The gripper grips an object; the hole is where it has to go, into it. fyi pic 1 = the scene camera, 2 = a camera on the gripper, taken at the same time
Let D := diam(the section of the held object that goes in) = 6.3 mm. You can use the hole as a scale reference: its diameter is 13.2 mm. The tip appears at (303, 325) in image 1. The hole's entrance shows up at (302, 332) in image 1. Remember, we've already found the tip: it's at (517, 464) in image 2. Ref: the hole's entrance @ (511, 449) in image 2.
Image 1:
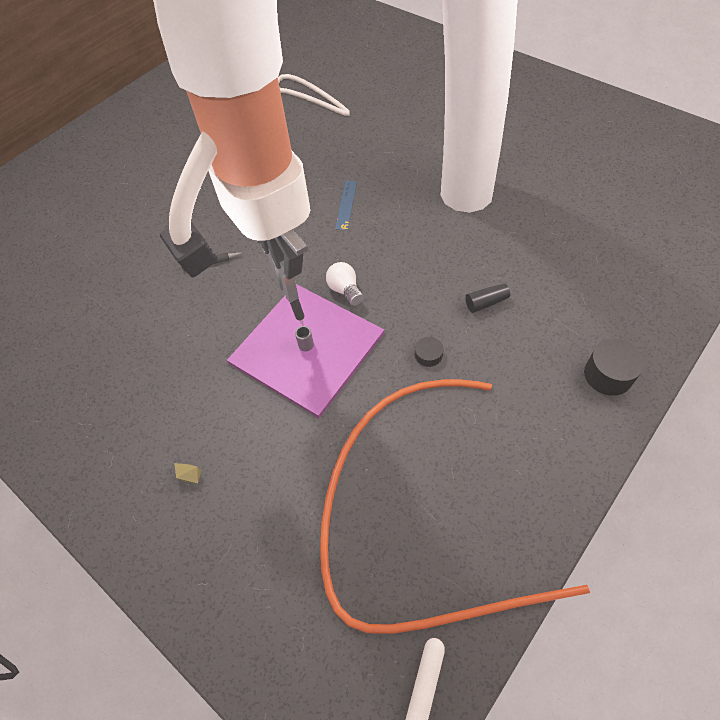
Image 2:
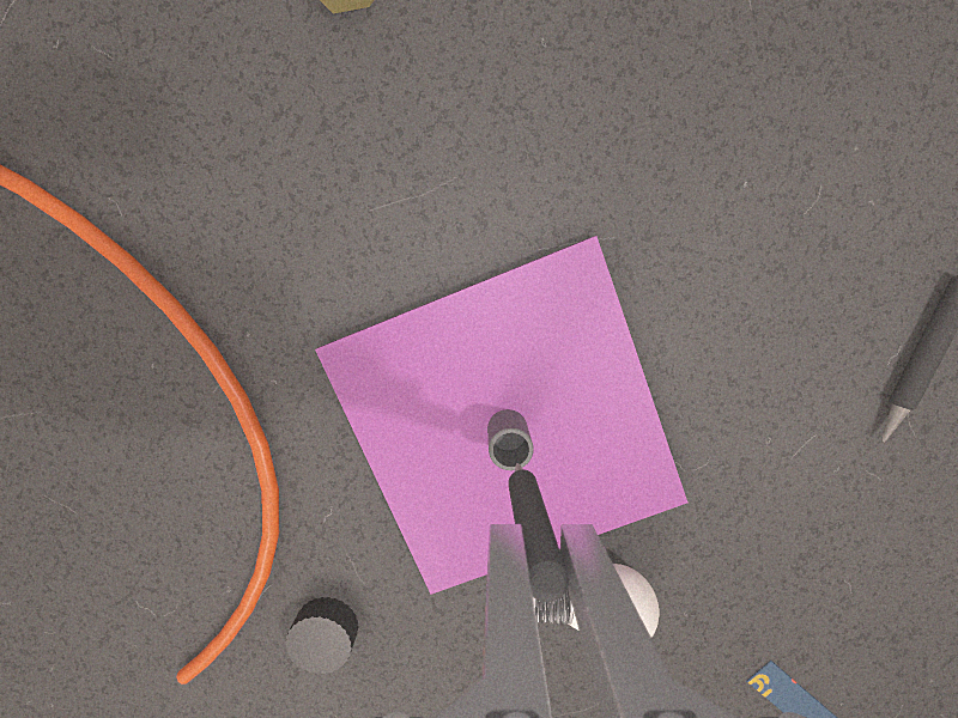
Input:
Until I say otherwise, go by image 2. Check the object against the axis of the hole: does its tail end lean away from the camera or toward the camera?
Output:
Toward

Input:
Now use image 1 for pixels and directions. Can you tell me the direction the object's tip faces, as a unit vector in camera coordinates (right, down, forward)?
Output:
[0.11, 0.49, 0.86]

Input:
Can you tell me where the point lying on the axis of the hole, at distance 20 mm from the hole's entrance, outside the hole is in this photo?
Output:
(300, 320)

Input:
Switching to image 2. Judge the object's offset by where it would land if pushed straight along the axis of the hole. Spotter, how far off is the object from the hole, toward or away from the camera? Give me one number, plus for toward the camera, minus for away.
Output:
-3.1 mm

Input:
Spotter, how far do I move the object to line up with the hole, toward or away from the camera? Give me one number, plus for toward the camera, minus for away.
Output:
+3.1 mm

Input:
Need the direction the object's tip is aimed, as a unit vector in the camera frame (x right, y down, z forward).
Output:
[-0.01, -0.13, 0.99]

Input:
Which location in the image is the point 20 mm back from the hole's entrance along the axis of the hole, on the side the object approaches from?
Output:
(515, 473)

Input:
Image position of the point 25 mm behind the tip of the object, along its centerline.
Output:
(525, 493)

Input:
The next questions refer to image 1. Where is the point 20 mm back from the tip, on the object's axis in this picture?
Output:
(299, 314)

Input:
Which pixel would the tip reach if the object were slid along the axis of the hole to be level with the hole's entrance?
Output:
(304, 329)

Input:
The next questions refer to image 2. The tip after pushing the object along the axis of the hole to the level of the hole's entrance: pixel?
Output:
(516, 457)

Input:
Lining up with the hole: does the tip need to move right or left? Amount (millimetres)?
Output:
Left, 1.4 mm

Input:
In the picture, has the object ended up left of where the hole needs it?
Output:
No

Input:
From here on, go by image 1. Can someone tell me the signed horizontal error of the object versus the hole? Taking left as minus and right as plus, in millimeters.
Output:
+2.0 mm
